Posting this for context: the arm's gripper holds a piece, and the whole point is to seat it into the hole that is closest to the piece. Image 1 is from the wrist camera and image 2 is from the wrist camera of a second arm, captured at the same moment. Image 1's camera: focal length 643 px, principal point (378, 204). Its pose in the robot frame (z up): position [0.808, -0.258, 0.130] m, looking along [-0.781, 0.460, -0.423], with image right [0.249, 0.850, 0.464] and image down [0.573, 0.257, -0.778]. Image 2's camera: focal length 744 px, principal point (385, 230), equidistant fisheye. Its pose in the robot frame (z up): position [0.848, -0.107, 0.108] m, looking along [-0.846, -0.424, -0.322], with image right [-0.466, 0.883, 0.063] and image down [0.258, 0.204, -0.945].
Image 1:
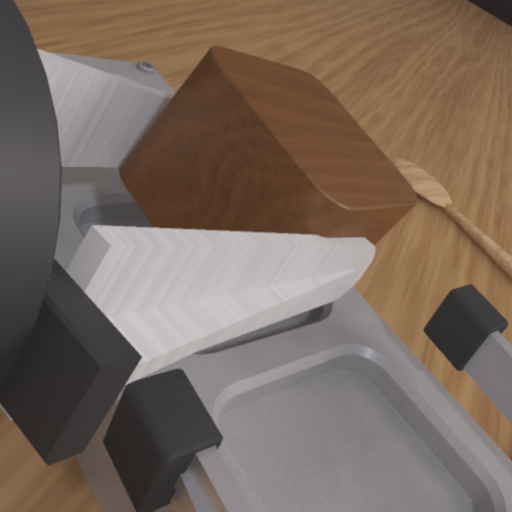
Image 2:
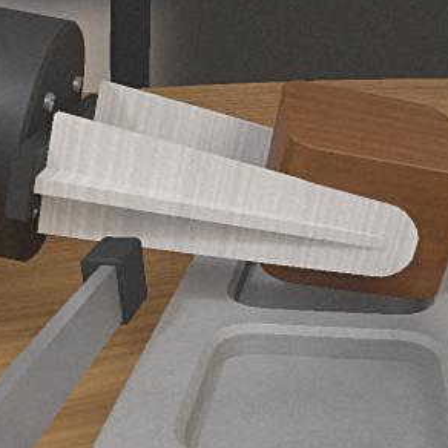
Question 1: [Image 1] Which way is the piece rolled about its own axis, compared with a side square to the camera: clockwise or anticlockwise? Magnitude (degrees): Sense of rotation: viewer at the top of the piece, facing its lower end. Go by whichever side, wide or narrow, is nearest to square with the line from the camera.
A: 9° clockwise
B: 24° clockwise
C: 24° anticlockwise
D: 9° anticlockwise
B
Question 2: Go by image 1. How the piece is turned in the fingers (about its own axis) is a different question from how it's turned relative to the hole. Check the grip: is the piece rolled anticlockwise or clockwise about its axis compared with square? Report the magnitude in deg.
anticlockwise, 1°
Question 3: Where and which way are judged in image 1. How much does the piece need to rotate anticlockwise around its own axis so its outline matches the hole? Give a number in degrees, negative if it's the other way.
-9
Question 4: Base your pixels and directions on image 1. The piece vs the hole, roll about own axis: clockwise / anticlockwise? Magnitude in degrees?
anticlockwise, 9°
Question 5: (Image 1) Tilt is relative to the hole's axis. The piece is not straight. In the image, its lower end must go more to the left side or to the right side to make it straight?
right
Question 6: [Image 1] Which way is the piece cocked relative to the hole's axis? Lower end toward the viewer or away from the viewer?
toward
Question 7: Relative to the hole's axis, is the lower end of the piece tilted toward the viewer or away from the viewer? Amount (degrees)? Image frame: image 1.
toward, 2°
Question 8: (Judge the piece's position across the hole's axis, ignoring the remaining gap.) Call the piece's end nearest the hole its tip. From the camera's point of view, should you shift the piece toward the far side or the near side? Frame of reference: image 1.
The near side
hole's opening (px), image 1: (210, 258)
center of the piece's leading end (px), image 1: (231, 232)
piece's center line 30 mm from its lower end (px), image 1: (301, 155)
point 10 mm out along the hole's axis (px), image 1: (224, 230)
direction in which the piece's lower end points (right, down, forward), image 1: [-0.66, 0.67, 0.33]
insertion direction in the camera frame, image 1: [-0.46, 0.78, 0.42]
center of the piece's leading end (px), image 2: (343, 243)
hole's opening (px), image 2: (332, 270)
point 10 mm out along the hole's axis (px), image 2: (334, 239)
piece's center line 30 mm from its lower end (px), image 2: (368, 152)
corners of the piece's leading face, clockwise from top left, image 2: (257, 190), (410, 215), (443, 304), (259, 279)
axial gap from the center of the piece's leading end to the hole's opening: 0.88 cm
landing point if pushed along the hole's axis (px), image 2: (342, 270)
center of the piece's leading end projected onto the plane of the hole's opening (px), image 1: (219, 256)
